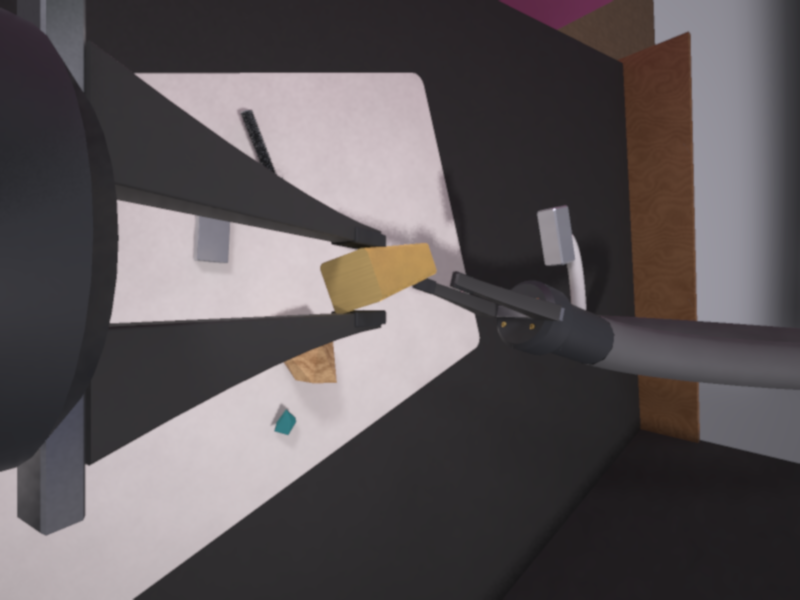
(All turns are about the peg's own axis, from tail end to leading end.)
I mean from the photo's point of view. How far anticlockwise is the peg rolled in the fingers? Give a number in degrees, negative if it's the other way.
17
